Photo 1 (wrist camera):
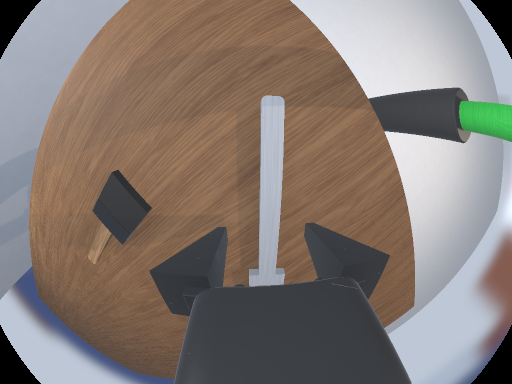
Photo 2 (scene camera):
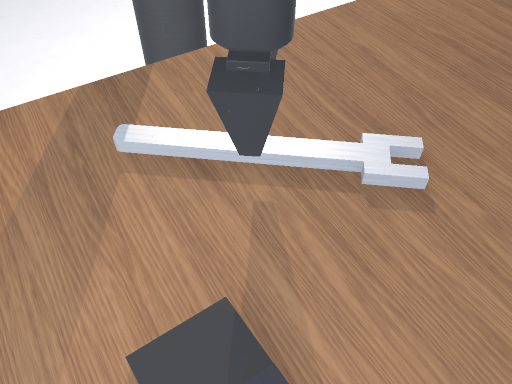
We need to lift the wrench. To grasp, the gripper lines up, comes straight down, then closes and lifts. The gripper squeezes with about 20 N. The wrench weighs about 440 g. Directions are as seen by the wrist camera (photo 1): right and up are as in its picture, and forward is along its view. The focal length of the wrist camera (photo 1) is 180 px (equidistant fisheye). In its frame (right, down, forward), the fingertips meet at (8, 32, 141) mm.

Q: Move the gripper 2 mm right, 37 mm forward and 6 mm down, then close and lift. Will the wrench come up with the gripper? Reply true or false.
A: true

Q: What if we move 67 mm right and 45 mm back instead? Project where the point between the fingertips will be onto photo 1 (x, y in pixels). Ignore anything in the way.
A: (373, 241)

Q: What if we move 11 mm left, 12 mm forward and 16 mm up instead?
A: (253, 210)
